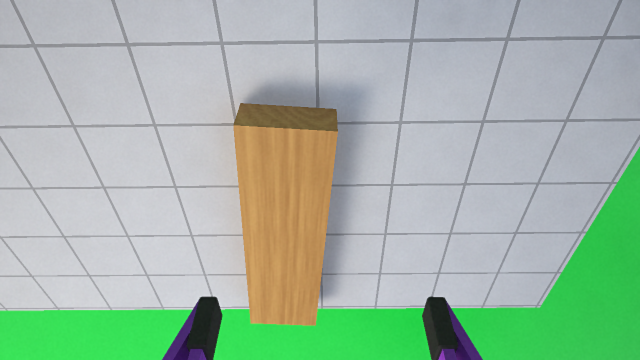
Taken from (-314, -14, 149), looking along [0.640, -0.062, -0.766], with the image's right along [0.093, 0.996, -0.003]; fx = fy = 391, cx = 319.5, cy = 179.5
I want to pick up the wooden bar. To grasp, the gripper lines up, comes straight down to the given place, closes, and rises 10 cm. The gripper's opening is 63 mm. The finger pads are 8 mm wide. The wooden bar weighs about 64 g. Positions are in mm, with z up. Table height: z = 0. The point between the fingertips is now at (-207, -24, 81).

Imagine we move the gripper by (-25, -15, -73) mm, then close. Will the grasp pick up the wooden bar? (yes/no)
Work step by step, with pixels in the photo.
Open fingertips: (205, 118) and (357, 117)
Their height above the table: 8 mm
Way in: clear.
The fingers overlap it by 9 mm from their tips.
Width at the pads: 40 mm
Once gripped, the pads press on it head-on.
Weight: about 64 g
Center of mass: (285, 236), 72 mm horizontally from the middle of where it's gripped
The pads can hold that.
Answer: yes
